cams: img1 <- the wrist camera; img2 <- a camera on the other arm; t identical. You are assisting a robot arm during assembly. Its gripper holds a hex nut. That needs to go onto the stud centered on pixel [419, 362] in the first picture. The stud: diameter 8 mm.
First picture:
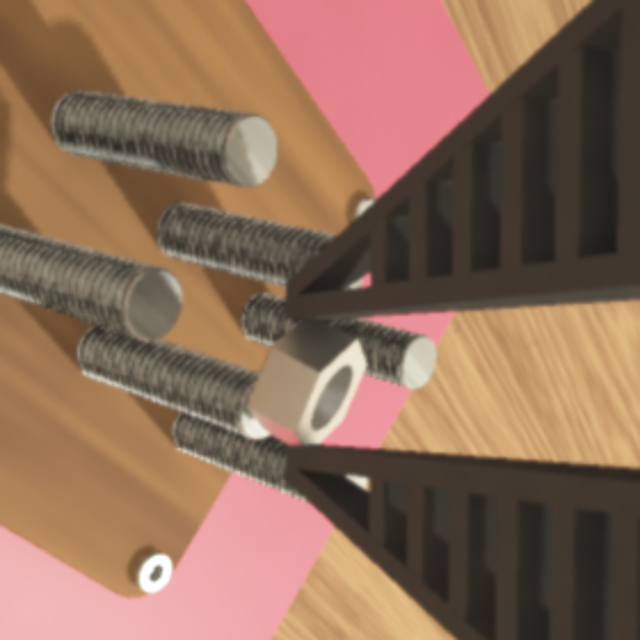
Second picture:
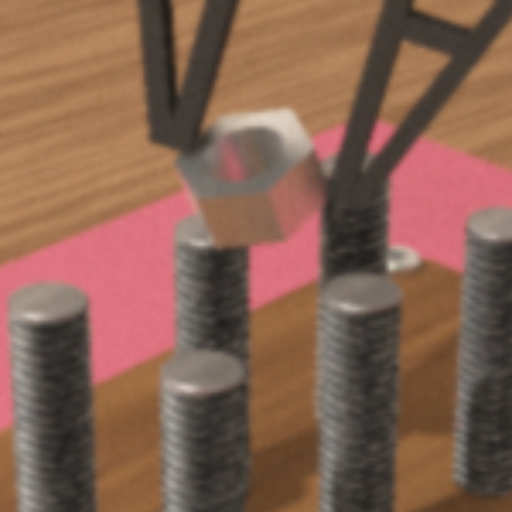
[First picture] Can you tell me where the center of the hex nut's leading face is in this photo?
[283, 371]

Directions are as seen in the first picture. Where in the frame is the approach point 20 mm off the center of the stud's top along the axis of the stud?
[545, 398]

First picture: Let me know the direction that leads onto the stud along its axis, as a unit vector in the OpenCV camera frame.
[-0.75, -0.26, 0.61]

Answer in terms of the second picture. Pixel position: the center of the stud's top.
[202, 369]

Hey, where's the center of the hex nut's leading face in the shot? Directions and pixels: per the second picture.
[263, 205]

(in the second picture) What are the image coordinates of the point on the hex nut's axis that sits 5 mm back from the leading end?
[248, 167]

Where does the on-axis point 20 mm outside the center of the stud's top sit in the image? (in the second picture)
[201, 168]

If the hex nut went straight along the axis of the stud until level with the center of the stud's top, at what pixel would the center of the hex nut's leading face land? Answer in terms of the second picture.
[263, 229]

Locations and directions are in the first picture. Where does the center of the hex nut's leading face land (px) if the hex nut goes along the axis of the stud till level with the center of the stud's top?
[266, 365]

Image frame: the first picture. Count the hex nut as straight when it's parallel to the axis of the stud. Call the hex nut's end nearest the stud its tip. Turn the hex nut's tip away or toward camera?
away

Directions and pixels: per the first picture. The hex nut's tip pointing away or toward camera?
toward

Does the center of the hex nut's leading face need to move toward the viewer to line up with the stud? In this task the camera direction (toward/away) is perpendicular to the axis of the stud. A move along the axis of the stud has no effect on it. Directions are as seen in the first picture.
no

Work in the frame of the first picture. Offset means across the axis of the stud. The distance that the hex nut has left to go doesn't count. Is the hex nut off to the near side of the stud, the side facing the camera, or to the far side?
near

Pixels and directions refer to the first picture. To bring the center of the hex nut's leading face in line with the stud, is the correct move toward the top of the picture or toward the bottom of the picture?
up

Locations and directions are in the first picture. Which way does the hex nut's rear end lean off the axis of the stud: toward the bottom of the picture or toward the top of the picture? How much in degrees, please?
11° down

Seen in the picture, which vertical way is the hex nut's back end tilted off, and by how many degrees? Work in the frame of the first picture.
Down, 11°

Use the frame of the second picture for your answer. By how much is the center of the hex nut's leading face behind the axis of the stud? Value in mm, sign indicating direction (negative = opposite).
29.5

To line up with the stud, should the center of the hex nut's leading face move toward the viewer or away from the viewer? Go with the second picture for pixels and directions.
toward

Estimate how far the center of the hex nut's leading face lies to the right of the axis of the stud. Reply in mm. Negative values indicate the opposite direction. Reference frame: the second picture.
5.8

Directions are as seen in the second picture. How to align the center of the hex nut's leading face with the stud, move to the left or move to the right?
left
